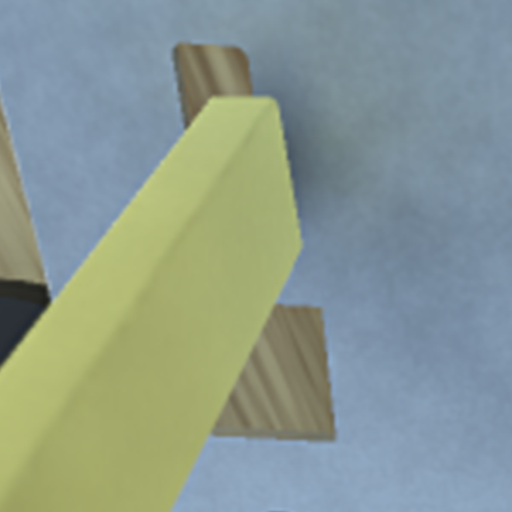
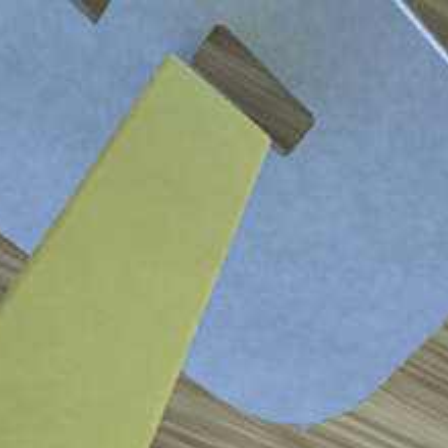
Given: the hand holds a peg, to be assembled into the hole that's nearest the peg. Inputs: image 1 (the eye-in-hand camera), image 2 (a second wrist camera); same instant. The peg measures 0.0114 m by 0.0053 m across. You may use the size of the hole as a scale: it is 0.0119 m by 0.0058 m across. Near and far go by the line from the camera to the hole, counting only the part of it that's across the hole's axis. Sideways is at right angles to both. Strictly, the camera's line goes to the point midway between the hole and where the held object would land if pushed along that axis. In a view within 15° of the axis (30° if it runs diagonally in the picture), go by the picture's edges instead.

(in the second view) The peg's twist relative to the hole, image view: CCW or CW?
CCW

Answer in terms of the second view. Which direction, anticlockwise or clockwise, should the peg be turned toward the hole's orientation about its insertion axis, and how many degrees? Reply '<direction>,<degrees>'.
clockwise,3

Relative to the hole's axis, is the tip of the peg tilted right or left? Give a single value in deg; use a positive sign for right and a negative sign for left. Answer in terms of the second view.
-1
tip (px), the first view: [257, 177]
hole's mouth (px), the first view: [221, 129]
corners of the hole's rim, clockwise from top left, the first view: [169, 42], [246, 47], [268, 210], [197, 205]
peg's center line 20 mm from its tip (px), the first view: [195, 278]
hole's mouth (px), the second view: [253, 93]
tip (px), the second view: [209, 117]
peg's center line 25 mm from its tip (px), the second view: [152, 225]
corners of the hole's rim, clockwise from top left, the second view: [218, 19], [317, 119], [284, 160], [186, 66]
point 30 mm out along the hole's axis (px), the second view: [187, 217]
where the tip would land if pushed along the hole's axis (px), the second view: [218, 102]
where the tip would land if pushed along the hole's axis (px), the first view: [267, 158]

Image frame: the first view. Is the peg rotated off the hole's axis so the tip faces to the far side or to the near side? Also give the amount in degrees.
0 degrees
